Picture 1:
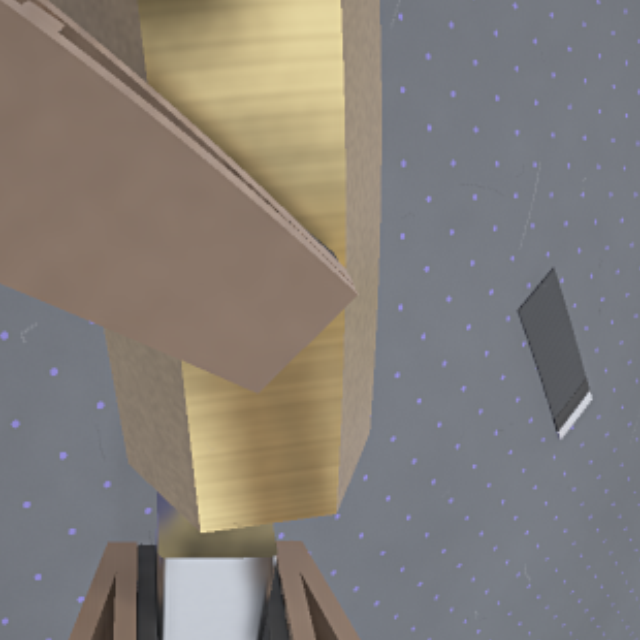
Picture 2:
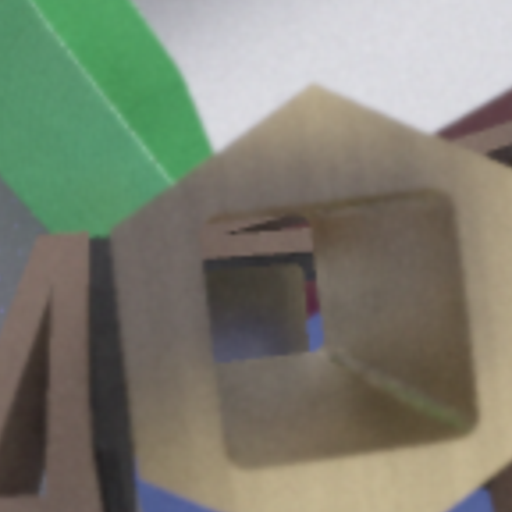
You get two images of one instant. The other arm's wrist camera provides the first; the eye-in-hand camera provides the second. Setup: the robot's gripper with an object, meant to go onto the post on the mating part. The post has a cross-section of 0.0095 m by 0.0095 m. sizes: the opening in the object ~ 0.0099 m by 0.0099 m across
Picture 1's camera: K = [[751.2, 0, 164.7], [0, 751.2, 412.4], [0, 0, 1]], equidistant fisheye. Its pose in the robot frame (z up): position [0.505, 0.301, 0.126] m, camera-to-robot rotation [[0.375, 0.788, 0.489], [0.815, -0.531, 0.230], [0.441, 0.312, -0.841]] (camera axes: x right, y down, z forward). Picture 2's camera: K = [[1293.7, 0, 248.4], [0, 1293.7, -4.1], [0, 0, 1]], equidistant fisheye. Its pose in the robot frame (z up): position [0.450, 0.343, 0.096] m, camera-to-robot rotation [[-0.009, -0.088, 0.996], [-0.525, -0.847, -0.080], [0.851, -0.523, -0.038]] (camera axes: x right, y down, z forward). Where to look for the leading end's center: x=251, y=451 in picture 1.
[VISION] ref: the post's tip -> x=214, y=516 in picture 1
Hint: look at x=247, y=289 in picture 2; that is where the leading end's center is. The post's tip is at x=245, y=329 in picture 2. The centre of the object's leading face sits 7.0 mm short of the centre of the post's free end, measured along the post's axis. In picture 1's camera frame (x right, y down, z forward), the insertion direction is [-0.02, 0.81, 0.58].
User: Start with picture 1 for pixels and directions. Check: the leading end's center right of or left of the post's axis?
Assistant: Right

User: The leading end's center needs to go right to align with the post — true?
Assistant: No

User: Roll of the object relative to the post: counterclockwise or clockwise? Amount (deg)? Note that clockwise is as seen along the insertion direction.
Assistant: Counterclockwise, 3°

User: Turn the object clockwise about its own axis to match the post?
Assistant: Yes

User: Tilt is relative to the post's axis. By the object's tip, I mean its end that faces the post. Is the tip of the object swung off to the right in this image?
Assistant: Yes.

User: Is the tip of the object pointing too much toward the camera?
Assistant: No
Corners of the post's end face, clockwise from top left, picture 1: x=156, y=479, x=264, y=479, x=278, y=557, x=158, y=558
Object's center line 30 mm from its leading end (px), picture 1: x=223, y=51
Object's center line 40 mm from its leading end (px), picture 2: x=330, y=324
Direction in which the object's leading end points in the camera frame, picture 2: [-0.08, 0.19, 0.98]
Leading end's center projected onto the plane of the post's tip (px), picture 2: x=243, y=298
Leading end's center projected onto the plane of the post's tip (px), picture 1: x=243, y=516

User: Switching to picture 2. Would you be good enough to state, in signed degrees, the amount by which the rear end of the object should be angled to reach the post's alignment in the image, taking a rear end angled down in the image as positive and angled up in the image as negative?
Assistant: -7°
